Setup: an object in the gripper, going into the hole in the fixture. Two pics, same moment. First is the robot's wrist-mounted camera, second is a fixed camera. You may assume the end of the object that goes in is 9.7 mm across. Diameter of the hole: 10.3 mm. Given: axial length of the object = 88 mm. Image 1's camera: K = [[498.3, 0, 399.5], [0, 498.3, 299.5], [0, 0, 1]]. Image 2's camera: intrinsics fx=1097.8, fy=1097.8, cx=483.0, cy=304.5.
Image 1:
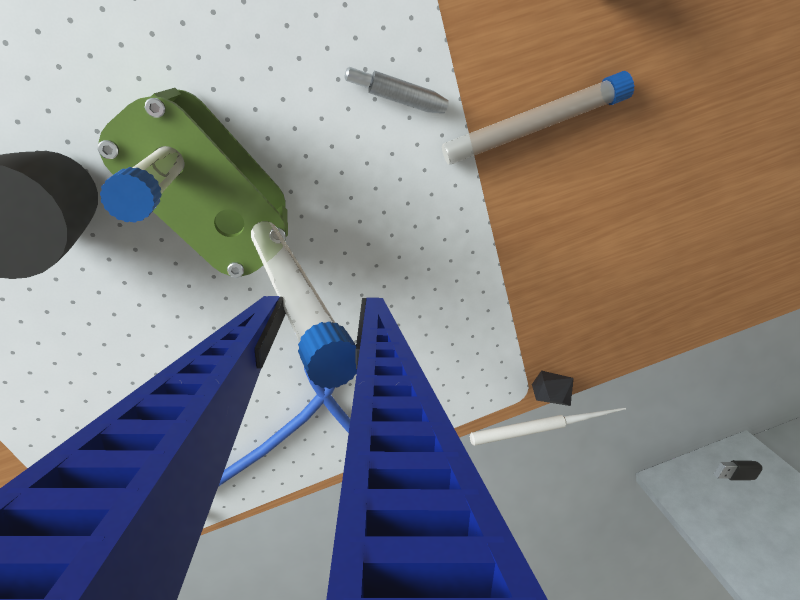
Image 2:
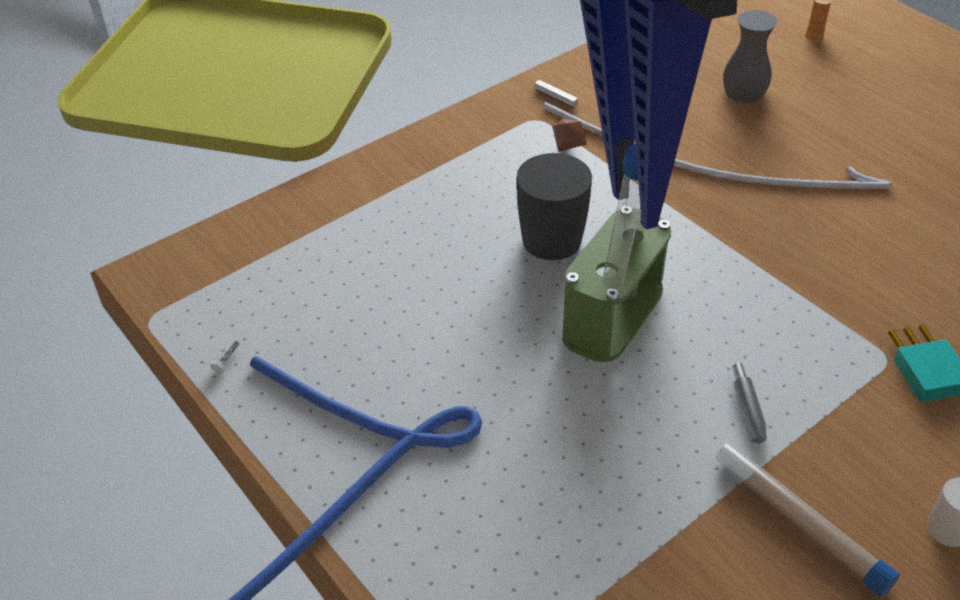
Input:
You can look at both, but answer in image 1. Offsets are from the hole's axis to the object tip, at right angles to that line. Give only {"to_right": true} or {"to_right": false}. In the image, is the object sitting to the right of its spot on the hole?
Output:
{"to_right": true}
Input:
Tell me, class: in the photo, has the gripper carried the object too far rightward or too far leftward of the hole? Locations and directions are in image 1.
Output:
It has carried it too far rightward.
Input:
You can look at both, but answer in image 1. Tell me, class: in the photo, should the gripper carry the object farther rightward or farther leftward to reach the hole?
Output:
It should carry it farther leftward.
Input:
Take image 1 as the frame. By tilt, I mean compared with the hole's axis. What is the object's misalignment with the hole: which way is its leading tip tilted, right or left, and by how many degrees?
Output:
Left, 11 degrees
